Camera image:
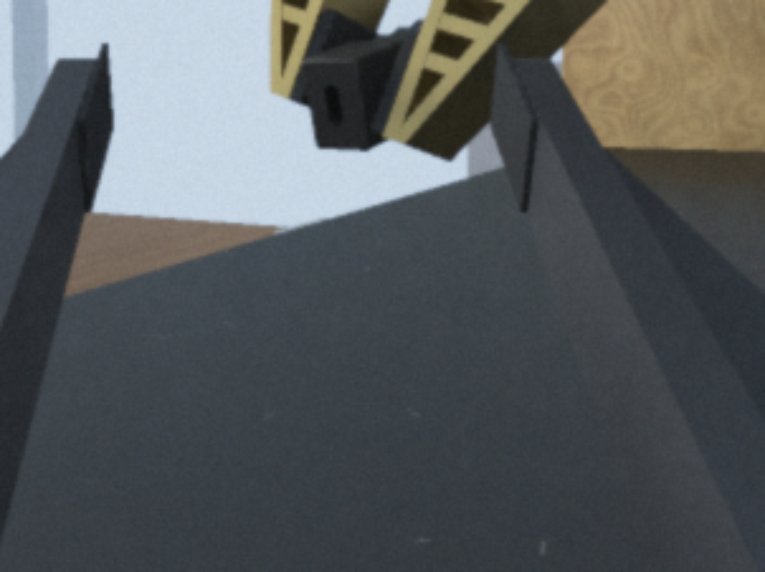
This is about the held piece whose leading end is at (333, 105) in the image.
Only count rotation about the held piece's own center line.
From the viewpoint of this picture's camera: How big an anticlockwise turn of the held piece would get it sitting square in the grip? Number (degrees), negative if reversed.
-17.3

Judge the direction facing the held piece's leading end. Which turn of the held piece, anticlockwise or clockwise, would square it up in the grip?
clockwise

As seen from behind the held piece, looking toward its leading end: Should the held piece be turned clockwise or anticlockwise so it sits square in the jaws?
anticlockwise
